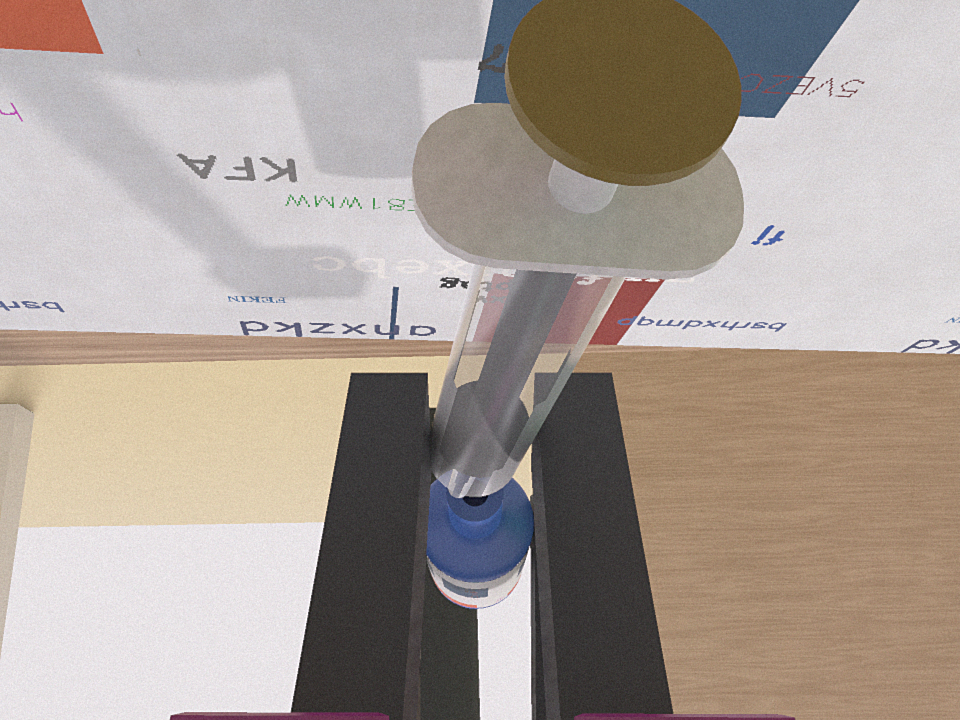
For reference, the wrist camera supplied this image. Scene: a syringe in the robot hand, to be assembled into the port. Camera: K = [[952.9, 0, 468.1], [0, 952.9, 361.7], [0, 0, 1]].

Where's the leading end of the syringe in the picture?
(458,488)

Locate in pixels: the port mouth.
(474,492)

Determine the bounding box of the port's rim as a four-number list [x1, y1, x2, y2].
[461, 479, 488, 506]

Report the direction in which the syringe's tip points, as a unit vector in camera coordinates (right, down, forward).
[-0.12, 0.40, 0.91]

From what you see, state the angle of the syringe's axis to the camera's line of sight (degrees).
17°

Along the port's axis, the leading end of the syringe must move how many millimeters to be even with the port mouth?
Unclear from nearly end-on: roughly 9 to 29 mm. A side view would help.

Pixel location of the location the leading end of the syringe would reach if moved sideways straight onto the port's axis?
(474,479)

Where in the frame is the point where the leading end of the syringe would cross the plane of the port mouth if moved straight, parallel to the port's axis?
(459,501)

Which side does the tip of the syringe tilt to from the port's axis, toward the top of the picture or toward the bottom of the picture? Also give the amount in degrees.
down, 4°

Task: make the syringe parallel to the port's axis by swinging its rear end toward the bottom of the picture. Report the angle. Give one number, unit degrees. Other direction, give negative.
+4

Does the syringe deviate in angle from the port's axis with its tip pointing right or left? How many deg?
left, 8°

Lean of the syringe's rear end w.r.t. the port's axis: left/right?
right

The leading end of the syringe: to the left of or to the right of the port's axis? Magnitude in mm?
left, 3 mm

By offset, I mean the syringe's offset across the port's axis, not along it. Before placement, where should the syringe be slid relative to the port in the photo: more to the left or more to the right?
It should be slid more to the right.

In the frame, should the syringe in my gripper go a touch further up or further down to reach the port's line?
up

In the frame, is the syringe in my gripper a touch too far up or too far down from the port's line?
down

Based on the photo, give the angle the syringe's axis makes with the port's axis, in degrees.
9°
